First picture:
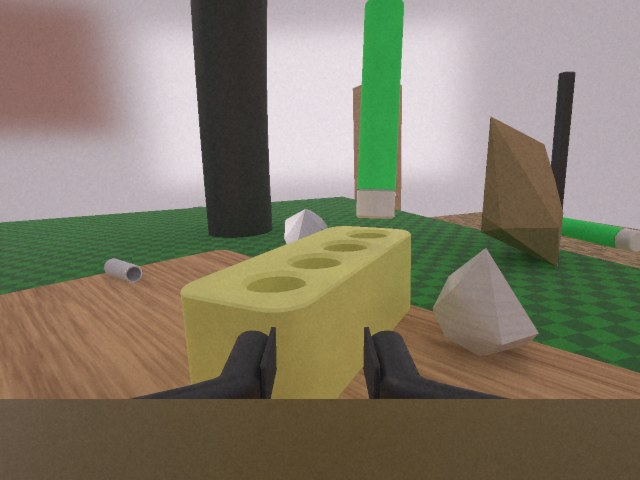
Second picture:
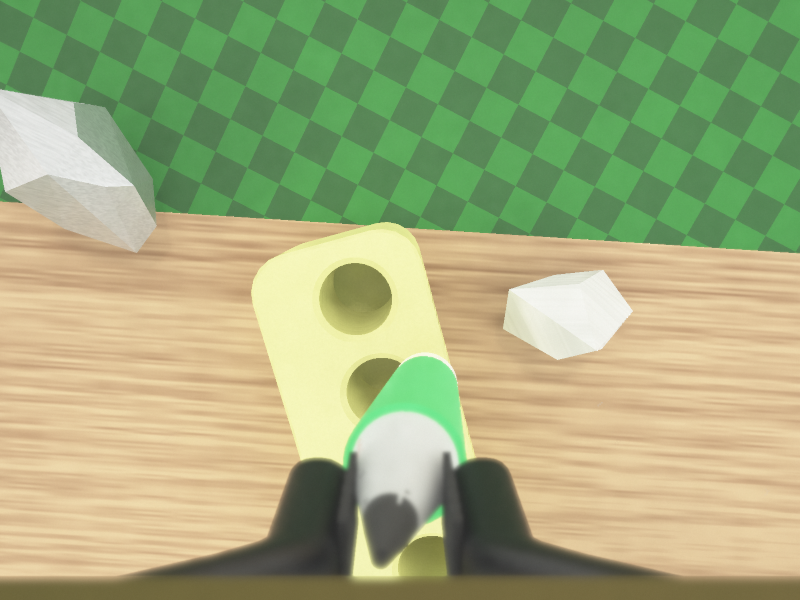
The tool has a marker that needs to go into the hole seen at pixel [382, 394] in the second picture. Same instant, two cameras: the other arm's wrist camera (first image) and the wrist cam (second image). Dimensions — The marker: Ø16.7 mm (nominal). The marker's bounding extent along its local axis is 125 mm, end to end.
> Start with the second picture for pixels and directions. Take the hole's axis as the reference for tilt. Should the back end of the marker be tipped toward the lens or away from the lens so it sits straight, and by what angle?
Away from the lens, 9°

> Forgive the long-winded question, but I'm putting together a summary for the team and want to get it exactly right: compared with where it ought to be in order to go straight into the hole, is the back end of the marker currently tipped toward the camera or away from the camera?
Toward

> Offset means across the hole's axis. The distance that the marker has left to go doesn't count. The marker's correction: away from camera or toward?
Away from the camera.

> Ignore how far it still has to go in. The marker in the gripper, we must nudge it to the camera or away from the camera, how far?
Away from the camera, 7.0 mm.

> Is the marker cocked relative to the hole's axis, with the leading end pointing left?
No

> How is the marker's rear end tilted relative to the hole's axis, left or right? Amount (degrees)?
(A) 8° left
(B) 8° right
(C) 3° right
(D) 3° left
D

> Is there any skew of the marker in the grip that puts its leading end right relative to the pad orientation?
Yes
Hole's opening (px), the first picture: x=345, y=245
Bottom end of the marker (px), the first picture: x=375, y=218
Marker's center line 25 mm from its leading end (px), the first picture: x=377, y=161
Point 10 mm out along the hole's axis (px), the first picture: x=344, y=223
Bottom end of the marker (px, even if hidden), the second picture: x=425, y=383
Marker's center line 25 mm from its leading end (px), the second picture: x=422, y=397
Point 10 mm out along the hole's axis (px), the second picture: x=380, y=405
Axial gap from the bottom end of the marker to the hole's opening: 12.6 mm
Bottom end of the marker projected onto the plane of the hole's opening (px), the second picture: x=424, y=371
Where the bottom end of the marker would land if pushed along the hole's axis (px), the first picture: x=375, y=246

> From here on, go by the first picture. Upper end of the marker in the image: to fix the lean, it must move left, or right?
left

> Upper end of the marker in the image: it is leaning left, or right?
right
